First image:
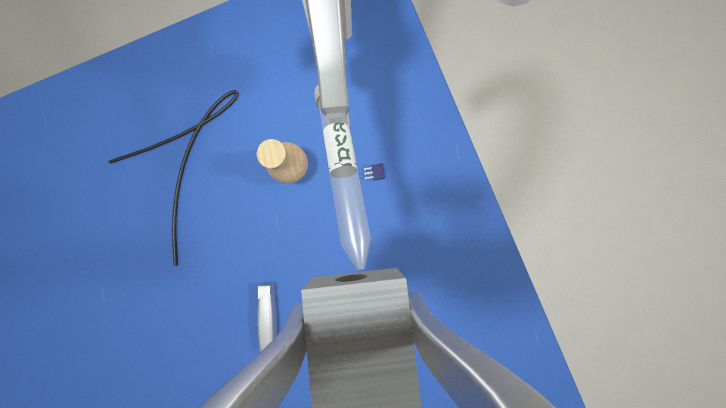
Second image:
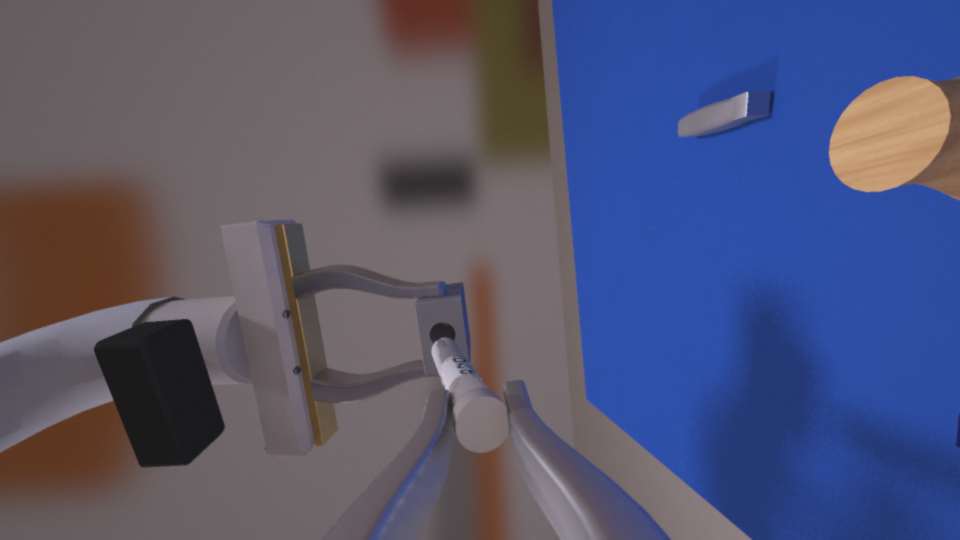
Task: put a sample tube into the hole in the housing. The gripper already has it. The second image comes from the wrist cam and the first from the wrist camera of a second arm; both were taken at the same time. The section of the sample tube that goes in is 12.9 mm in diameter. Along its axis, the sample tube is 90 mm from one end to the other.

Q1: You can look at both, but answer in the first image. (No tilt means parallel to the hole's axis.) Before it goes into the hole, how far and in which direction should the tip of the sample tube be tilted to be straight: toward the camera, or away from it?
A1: 12.9° away from the camera
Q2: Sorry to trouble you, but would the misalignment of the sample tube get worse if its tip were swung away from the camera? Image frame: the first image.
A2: No
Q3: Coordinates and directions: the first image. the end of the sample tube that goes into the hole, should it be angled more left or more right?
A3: left
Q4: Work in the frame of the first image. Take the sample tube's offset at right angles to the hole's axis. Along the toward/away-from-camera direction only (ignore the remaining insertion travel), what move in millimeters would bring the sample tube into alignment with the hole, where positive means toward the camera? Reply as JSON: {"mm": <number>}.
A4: {"mm": -0.8}
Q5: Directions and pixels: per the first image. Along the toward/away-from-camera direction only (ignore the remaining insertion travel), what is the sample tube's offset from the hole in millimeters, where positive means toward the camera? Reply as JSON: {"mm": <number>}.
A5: {"mm": 0.8}
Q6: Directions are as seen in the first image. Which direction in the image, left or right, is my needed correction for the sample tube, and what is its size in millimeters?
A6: Left, 4.3 mm
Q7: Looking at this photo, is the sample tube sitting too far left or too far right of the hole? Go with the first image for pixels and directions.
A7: It's sitting too far right.
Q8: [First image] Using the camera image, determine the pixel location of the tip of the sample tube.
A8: [360, 269]
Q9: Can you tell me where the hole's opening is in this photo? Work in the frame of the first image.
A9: [351, 277]
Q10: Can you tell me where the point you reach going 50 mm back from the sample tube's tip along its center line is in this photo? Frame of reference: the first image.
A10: [341, 161]
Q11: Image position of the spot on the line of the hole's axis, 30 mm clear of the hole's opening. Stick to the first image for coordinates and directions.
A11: [343, 205]
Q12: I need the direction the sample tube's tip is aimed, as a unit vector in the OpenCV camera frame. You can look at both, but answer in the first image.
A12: [0.18, 0.94, -0.29]
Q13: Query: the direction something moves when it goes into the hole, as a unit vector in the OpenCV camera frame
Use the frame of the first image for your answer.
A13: [0.11, 0.99, -0.07]
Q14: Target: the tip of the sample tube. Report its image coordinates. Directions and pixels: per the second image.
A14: [441, 344]
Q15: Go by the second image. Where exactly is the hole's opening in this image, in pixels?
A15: [442, 334]
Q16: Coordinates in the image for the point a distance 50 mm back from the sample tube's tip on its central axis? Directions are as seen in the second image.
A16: [458, 376]
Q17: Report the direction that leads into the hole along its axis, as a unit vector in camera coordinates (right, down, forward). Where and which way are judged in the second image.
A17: [-0.02, -0.14, 0.99]
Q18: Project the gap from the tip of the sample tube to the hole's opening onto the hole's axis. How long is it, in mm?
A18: 3.0 mm
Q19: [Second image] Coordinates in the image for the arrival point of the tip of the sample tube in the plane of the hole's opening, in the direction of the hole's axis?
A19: [442, 342]
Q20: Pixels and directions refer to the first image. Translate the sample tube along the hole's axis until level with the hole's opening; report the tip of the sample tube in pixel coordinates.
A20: [361, 277]
